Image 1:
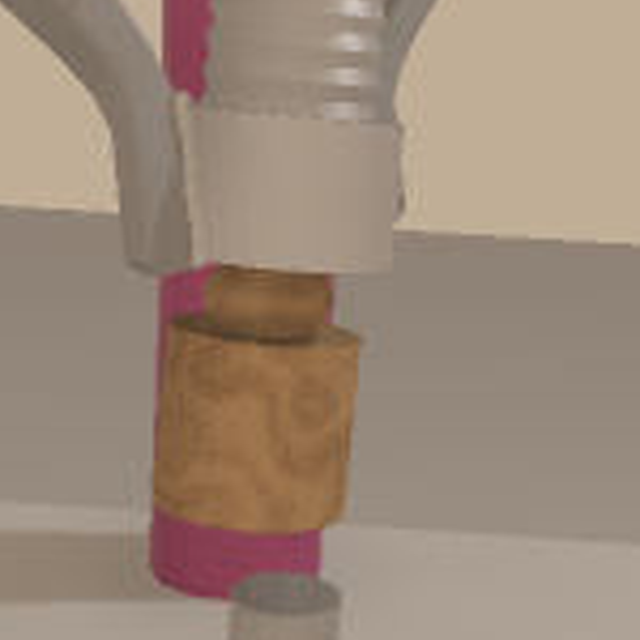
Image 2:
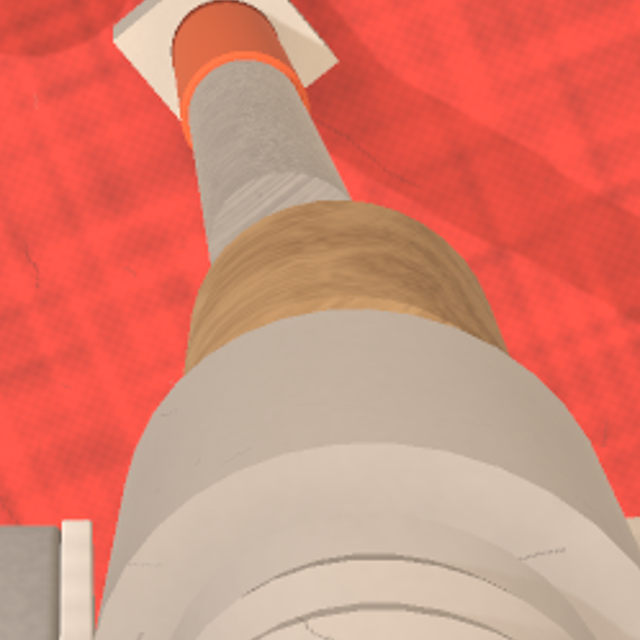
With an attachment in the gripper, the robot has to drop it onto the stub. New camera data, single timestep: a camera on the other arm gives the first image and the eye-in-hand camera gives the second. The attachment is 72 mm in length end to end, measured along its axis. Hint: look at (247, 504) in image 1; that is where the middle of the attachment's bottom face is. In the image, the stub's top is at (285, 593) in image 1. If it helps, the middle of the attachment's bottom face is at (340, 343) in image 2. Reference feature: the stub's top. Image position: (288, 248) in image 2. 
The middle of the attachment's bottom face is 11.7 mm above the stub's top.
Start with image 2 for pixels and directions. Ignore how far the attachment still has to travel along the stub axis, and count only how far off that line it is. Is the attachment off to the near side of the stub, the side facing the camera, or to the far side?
far
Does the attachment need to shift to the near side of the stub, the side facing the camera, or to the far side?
near
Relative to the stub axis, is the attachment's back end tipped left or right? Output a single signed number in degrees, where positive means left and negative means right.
5
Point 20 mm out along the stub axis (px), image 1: (293, 446)
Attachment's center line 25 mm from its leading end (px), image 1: (266, 317)
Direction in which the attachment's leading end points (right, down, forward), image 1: [-0.10, 0.99, 0.00]
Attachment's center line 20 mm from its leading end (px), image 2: (352, 448)
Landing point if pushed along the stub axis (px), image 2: (323, 296)
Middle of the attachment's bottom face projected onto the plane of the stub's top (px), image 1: (243, 590)
